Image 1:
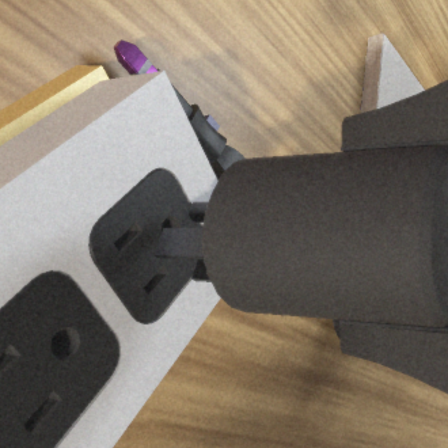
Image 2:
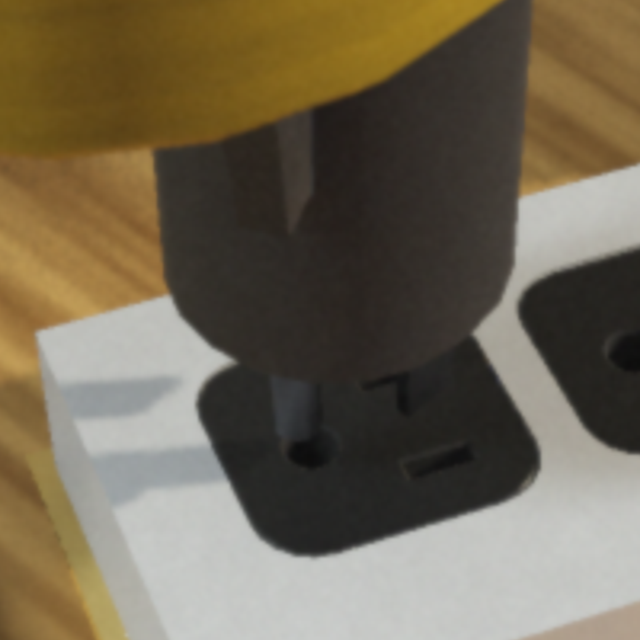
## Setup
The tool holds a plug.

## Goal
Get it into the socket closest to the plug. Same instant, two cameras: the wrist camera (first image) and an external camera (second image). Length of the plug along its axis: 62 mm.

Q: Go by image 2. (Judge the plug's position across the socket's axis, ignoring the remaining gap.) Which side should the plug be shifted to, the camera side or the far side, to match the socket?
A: The far side, 1.6 mm.
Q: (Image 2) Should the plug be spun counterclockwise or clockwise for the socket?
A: Clockwise
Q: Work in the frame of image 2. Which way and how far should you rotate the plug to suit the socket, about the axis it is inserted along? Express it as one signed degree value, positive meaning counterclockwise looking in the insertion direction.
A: -24.6°
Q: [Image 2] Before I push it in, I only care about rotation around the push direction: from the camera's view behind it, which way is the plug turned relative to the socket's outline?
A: Counterclockwise
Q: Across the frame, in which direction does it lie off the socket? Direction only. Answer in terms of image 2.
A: left
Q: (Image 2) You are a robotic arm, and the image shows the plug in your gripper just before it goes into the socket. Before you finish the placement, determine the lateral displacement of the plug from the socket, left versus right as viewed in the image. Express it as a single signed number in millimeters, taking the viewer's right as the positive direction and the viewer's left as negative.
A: -2.6 mm
